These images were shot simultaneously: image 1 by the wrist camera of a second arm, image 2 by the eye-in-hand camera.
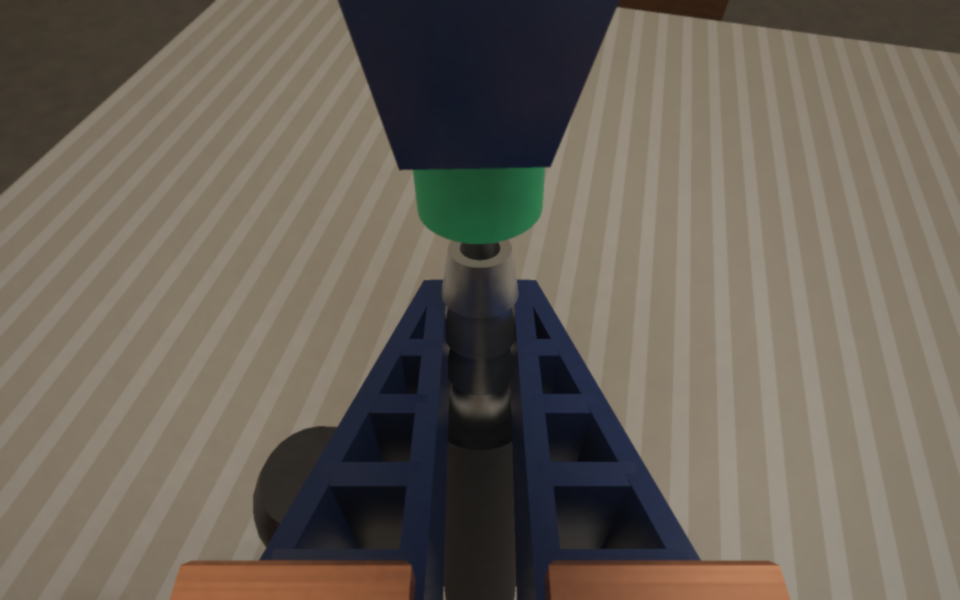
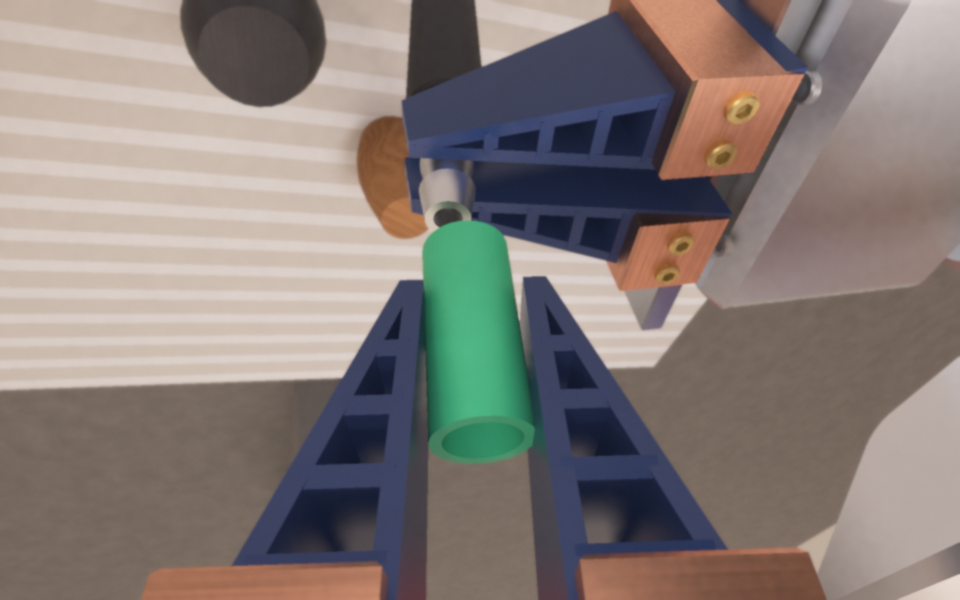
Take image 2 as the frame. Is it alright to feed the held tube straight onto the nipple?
No. Tilt the held tube's back end 2.1° to the left, pivoting on its leading end. Move the held tube 2.4 mm to the left. Then guide it straight on.
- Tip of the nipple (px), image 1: (480, 247)
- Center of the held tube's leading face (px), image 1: (480, 207)
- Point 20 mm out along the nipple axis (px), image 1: (480, 67)
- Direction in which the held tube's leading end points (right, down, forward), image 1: [0.02, 0.72, 0.69]
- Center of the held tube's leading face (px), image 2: (464, 250)
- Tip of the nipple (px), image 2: (448, 218)
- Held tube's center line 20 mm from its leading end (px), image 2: (475, 364)
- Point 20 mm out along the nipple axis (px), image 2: (450, 320)
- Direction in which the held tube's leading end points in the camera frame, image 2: [-0.09, -0.78, 0.62]
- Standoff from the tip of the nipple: 6.9 mm
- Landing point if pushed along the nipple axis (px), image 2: (463, 219)
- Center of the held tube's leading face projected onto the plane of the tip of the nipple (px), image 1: (480, 260)
